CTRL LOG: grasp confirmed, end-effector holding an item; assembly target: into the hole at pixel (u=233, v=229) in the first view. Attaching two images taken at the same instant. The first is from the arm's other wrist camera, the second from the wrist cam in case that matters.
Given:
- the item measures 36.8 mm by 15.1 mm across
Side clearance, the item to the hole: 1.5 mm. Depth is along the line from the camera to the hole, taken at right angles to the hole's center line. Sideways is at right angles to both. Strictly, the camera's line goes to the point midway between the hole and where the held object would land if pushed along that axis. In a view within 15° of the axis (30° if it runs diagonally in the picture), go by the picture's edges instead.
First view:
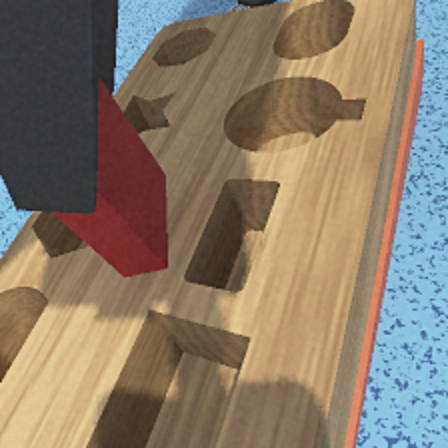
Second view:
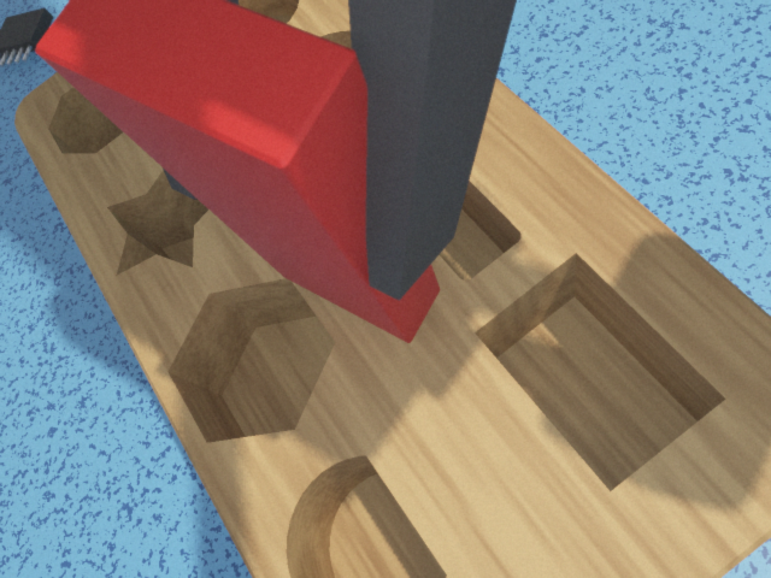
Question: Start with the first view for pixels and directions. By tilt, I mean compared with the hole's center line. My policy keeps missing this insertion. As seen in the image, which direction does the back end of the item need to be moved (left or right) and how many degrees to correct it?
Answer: Right, 4 degrees
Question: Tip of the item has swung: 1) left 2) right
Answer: 2
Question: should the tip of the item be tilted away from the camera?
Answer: no
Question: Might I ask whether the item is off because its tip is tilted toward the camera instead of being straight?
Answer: No
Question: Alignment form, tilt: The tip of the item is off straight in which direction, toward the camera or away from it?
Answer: The tip is off straight by 5° away from the camera.
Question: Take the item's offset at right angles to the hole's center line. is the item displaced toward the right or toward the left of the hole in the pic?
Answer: toward the left
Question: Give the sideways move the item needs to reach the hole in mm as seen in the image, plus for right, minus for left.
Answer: +23 mm
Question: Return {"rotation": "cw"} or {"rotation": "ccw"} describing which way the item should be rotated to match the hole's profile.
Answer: {"rotation": "cw"}
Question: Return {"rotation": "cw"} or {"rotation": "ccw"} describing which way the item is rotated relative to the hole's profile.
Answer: {"rotation": "ccw"}
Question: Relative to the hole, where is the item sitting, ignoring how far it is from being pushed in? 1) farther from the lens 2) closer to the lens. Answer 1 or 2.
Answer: 1
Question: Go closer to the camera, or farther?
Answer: Closer.
